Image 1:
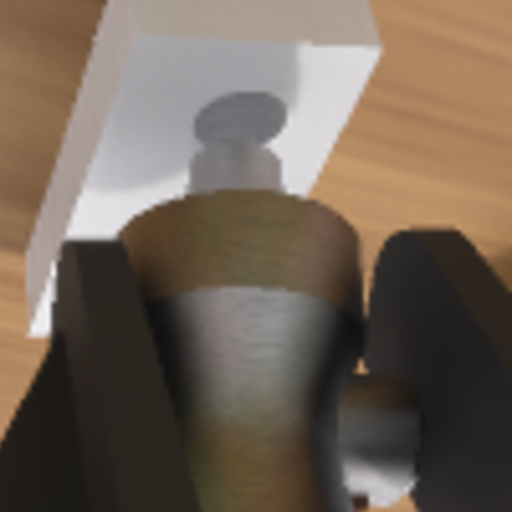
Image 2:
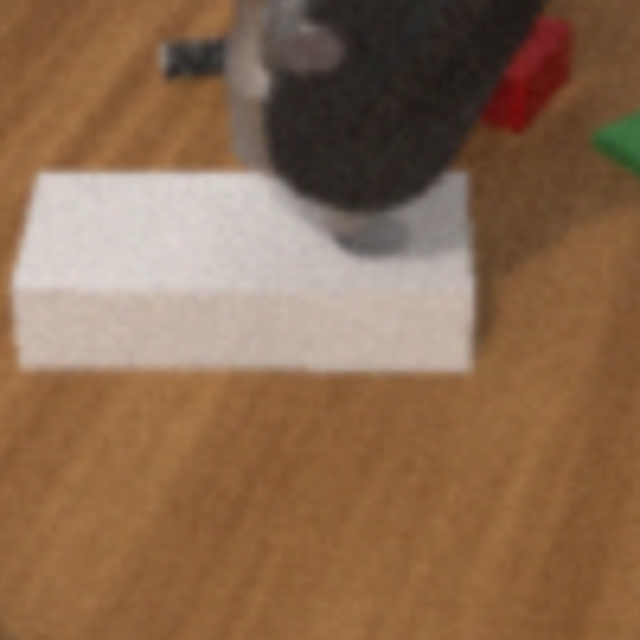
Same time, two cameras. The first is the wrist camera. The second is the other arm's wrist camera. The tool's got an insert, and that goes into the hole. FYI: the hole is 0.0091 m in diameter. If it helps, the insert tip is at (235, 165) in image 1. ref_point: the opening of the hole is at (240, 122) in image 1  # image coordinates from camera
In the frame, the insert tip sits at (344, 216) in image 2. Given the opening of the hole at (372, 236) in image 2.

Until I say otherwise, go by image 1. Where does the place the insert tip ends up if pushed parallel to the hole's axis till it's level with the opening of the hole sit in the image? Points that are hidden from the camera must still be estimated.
(231, 142)
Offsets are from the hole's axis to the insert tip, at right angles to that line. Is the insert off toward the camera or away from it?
away
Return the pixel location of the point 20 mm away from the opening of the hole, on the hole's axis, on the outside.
(273, 300)
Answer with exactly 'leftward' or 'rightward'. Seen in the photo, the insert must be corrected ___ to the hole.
rightward
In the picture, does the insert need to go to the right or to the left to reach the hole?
It needs to go to the right.
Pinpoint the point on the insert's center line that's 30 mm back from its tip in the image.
(230, 459)
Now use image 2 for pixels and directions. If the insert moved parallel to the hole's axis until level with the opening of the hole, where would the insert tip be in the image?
(344, 235)
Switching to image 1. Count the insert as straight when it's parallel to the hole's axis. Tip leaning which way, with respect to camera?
Toward the camera.
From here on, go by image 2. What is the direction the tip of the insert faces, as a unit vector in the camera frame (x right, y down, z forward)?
[0.12, 0.89, 0.45]
